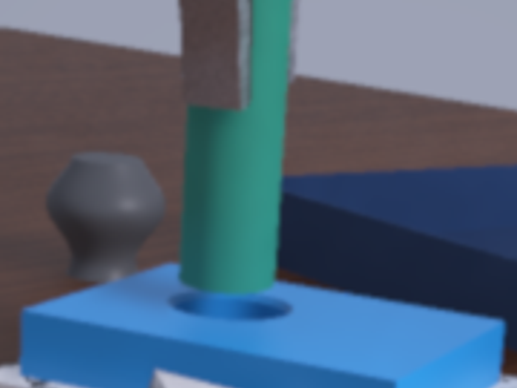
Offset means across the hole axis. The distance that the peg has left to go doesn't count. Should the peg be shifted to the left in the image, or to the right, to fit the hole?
It should be shifted to the right.
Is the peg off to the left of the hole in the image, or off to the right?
It's off to the left.
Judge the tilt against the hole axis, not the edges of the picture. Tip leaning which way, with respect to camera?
Away from the camera.
